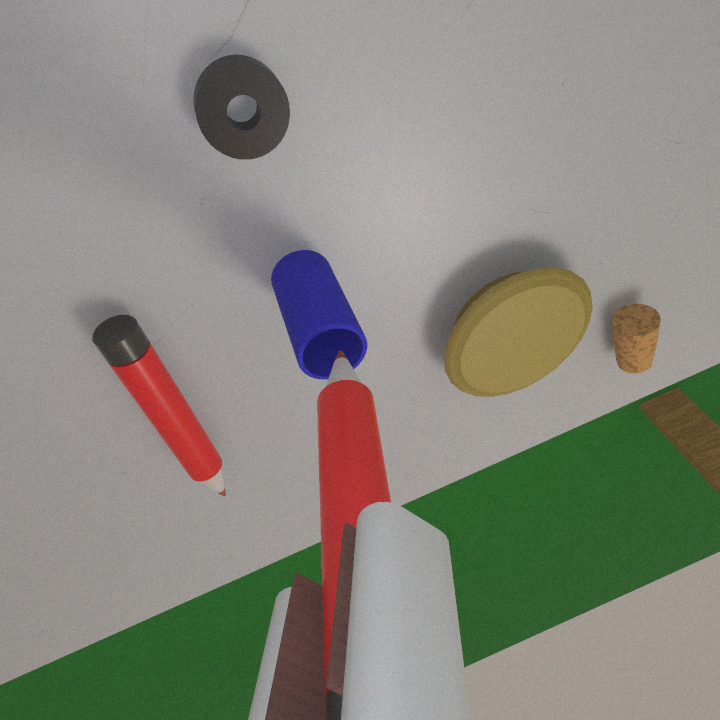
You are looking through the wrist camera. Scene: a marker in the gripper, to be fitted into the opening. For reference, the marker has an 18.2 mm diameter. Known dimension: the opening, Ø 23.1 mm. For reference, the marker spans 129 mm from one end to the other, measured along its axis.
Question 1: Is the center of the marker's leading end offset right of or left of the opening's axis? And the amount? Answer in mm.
right, 3 mm

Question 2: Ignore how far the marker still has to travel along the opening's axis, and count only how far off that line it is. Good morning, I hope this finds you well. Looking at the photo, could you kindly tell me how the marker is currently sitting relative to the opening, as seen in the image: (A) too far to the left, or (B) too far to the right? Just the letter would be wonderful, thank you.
B

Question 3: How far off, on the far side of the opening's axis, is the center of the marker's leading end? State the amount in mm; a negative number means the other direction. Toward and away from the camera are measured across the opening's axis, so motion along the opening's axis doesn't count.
0

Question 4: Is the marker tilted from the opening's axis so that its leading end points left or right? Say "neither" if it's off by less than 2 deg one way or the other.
right

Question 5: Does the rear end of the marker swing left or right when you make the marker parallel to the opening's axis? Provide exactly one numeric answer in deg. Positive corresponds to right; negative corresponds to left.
10

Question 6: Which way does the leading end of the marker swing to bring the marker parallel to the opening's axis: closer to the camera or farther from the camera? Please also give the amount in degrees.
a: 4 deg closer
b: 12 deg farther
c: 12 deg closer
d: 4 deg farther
c
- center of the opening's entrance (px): [333, 353]
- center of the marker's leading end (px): [340, 352]
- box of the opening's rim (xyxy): [302, 328, 362, 376]
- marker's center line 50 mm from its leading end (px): [349, 447]
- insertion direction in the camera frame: [-0.30, -0.65, 0.70]
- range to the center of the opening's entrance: 19.8 cm
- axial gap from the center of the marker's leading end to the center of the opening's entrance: 2 mm
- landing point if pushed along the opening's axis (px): [339, 349]
